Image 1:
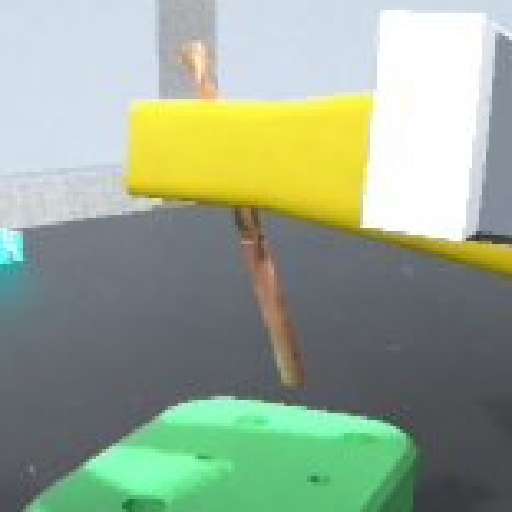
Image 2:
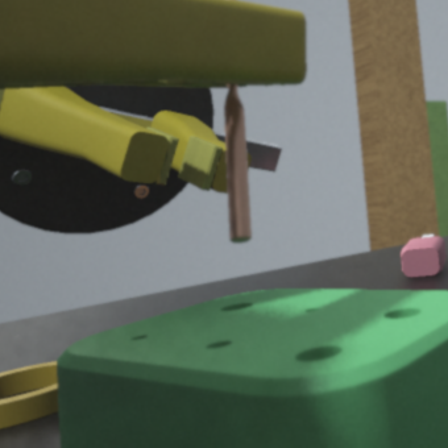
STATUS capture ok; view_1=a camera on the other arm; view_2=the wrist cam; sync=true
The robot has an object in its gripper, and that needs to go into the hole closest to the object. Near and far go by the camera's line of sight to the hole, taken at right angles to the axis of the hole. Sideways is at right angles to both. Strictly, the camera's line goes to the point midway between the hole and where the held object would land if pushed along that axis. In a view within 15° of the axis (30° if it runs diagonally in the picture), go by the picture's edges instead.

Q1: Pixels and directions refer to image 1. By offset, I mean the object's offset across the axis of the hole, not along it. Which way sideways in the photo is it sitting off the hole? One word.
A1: left
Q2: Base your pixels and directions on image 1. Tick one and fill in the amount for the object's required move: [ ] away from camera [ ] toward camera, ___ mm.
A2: Toward camera, 1.9 mm
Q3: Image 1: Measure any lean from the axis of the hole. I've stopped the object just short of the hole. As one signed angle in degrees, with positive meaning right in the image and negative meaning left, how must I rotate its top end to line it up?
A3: 15.9°
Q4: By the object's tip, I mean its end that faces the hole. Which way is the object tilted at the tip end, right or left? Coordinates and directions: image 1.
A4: Right
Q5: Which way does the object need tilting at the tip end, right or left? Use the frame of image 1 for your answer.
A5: Left
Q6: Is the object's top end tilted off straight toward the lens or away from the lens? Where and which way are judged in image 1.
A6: Toward the lens, 8.6 degrees.
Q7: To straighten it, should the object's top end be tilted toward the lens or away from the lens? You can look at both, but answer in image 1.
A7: Away from the lens, 8.6 degrees.
